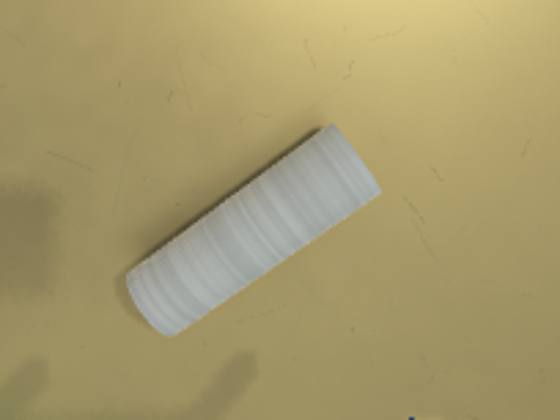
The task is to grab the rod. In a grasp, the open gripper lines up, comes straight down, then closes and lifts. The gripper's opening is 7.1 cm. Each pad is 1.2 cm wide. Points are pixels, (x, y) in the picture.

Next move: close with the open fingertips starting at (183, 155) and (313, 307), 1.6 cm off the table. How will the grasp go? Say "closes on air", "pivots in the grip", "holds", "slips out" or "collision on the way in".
holds
